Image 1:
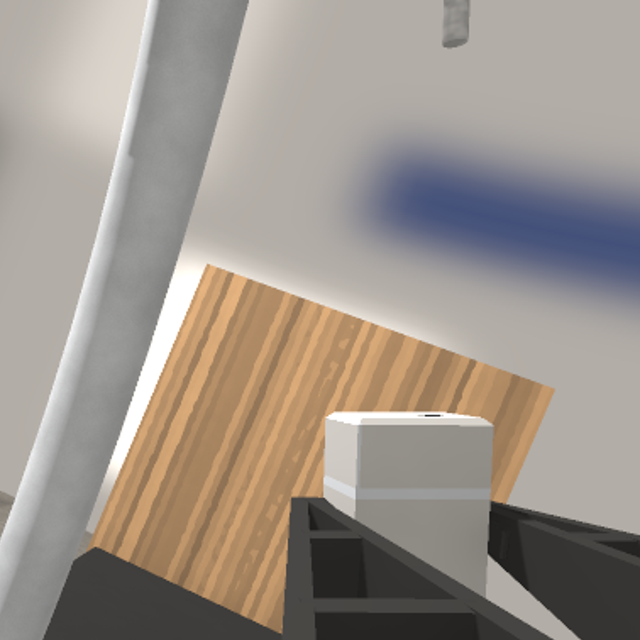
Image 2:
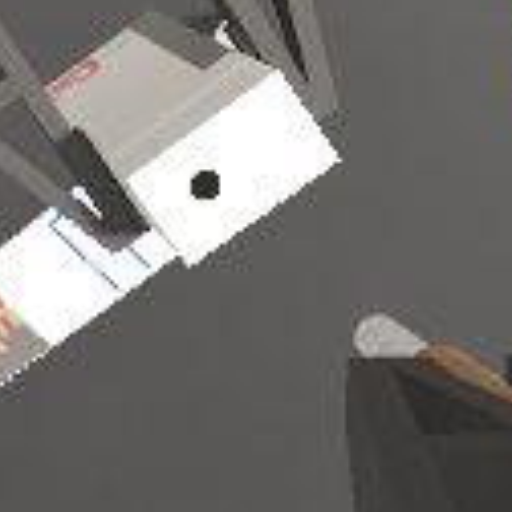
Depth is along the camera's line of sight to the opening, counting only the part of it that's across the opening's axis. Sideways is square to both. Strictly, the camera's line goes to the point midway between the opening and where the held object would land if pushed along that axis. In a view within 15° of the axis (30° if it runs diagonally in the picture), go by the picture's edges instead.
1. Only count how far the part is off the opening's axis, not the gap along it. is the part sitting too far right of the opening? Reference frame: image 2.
no
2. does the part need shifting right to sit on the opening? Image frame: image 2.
yes
